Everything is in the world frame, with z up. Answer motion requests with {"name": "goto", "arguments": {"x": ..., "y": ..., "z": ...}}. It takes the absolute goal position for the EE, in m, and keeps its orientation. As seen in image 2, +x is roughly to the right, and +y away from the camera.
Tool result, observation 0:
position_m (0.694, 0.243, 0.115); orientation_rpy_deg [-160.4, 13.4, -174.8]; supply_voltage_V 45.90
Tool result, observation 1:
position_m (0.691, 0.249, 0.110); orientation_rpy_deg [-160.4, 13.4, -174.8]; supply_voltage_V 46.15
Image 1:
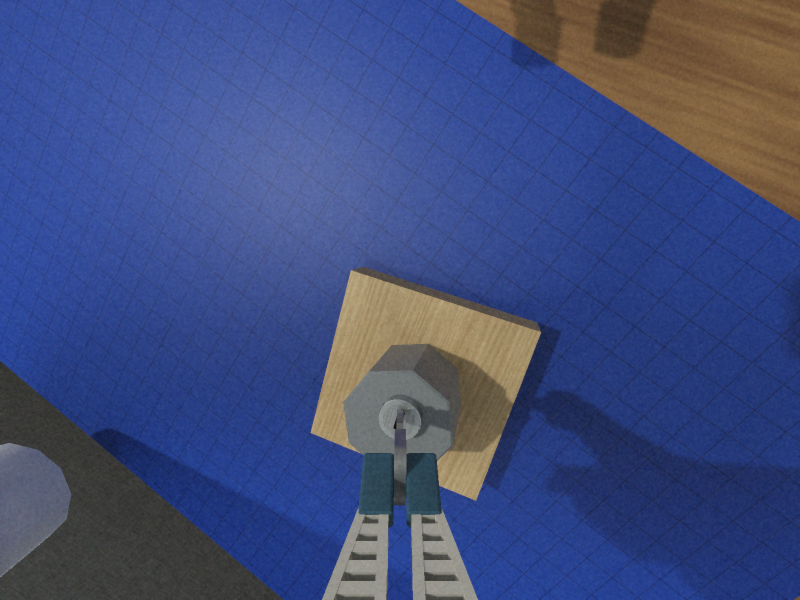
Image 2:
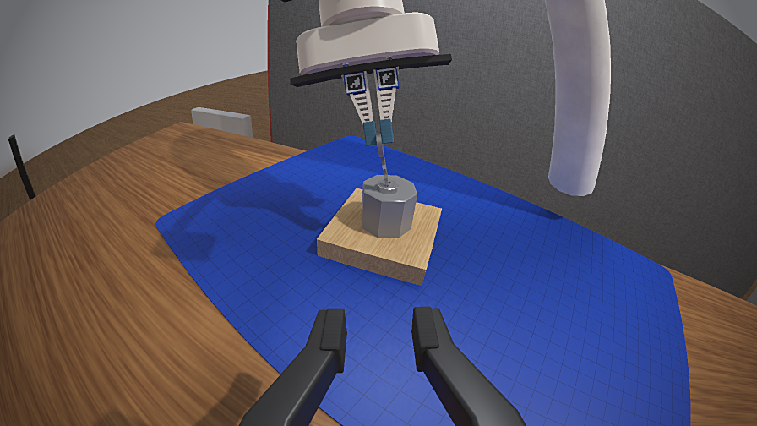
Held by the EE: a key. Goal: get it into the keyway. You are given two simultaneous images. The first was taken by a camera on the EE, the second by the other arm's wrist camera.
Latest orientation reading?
[-160.4, 13.4, -174.8]
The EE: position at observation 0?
(0.694, 0.243, 0.115)
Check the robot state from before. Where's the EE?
(0.691, 0.249, 0.110)
